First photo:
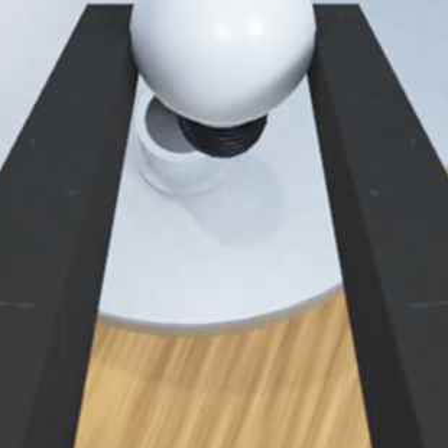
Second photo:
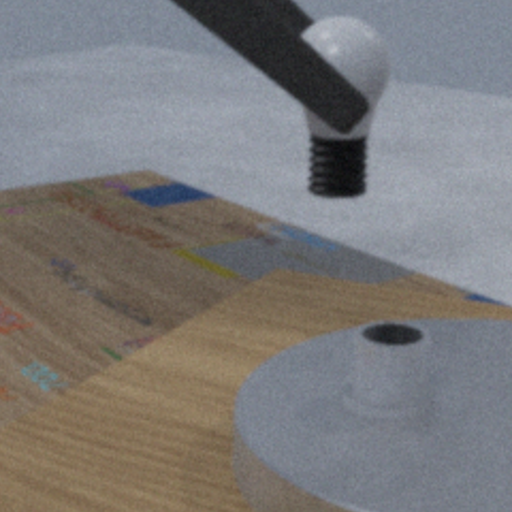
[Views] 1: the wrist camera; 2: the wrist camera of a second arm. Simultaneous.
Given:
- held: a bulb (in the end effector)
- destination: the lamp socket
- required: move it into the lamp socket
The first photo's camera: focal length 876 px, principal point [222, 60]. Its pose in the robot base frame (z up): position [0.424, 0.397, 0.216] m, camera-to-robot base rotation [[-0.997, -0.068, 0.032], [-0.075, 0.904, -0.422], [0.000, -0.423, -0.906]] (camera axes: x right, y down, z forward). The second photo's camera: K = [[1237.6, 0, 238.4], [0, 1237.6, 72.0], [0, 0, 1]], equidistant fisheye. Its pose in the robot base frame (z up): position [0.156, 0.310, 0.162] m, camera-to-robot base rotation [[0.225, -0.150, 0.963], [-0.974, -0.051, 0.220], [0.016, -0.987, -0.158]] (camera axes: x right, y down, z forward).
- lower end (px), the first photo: [222, 116]
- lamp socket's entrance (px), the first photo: [182, 117]
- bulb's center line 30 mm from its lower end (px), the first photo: [222, 27]
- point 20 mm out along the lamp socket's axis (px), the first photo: [177, 76]
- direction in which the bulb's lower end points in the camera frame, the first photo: [0.00, 0.42, 0.91]
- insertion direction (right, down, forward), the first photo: [0.00, 0.42, 0.91]
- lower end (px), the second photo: [337, 191]
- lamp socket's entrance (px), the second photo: [392, 334]
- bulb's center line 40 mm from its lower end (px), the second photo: [342, 17]
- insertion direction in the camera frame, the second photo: [-0.02, 0.99, 0.16]
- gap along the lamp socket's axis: 37.1 mm
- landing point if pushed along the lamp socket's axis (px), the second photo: [331, 342]
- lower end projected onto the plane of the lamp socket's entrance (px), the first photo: [222, 187]
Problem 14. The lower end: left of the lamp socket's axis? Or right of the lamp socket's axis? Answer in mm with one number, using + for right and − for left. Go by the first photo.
6.9
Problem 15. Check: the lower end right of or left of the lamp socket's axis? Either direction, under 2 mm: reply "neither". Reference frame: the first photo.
right
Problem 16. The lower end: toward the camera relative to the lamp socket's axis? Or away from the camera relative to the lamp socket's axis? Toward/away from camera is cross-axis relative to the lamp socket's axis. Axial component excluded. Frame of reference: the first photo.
toward
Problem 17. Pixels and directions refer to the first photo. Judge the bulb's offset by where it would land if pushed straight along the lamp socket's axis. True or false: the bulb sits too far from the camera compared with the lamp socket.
False
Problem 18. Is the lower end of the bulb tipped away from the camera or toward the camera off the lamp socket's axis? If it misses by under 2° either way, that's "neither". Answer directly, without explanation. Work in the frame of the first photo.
neither
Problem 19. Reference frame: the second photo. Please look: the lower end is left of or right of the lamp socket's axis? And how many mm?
left, 14.6 mm
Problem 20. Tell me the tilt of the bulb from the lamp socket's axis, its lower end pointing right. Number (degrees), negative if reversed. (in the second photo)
0
